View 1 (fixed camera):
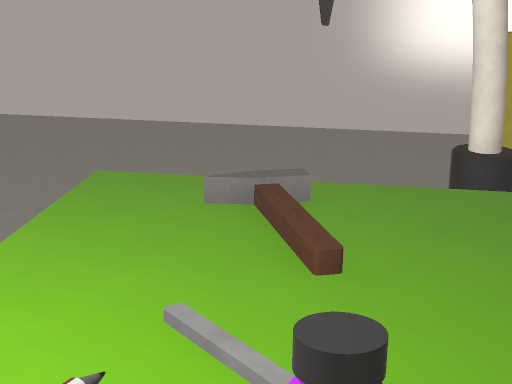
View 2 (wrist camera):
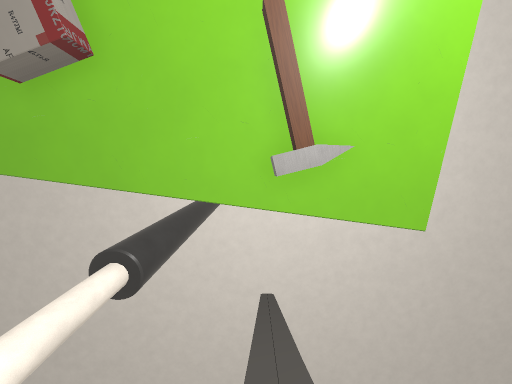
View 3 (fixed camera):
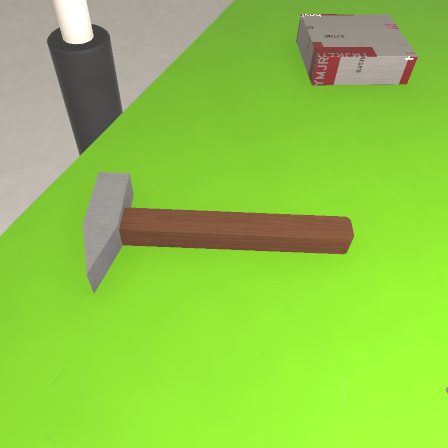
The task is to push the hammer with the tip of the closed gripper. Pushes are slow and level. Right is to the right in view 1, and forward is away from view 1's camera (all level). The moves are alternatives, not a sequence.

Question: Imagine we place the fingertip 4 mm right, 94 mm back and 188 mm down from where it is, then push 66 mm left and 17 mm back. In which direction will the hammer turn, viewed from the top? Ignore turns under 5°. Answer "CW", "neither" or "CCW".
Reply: CCW

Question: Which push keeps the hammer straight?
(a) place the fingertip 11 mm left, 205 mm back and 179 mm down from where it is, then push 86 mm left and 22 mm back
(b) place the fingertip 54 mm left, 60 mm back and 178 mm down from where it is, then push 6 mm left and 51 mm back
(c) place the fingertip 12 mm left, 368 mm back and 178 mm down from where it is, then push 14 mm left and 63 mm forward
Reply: (c)

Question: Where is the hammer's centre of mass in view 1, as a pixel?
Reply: (268, 190)

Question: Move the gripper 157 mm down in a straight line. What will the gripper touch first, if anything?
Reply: Nothing

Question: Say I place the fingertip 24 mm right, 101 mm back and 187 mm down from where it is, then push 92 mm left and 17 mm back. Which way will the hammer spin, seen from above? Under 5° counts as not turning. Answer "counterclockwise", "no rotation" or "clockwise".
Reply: no rotation

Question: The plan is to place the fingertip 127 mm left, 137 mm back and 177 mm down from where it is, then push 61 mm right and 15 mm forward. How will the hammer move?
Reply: It slides along with almost no turn.
